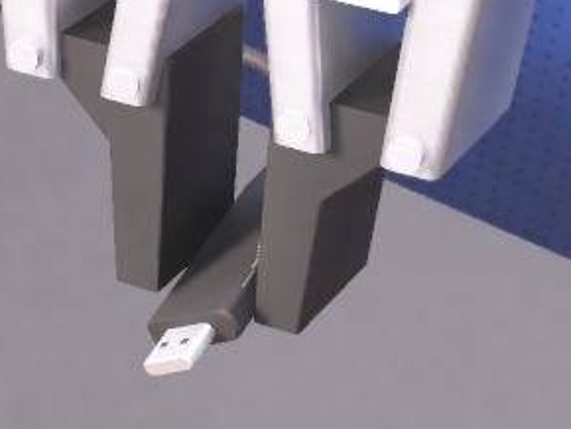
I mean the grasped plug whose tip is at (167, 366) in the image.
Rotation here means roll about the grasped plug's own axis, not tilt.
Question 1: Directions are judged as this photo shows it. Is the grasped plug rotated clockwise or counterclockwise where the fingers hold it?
Counterclockwise
